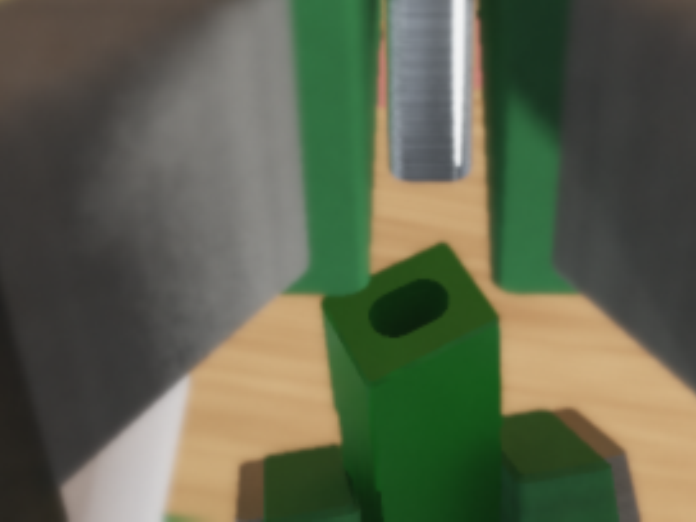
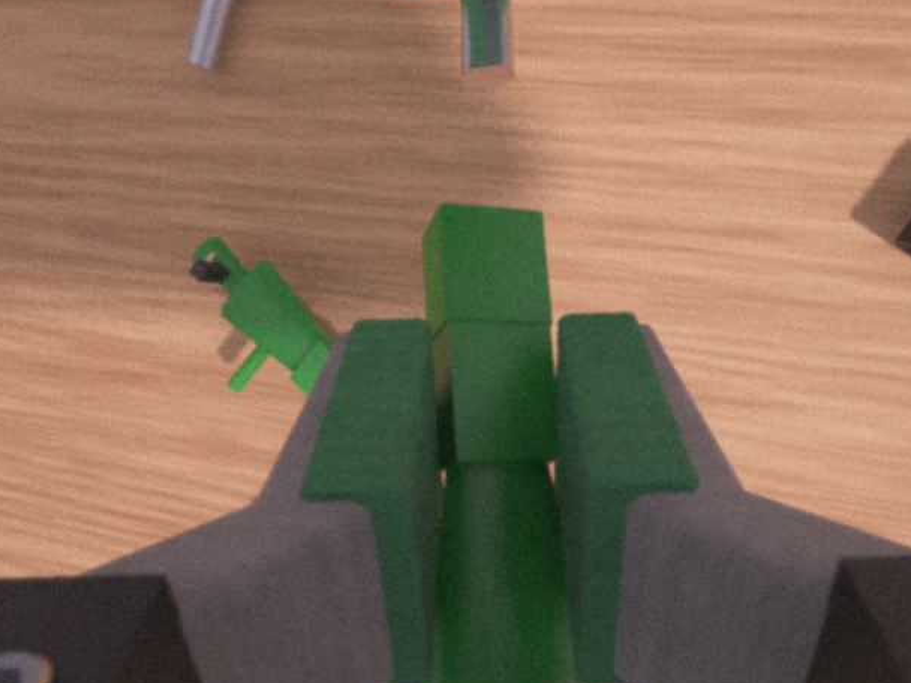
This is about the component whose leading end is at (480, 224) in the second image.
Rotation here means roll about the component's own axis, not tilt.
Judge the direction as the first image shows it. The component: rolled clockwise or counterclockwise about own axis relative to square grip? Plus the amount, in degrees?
counterclockwise, 18 degrees
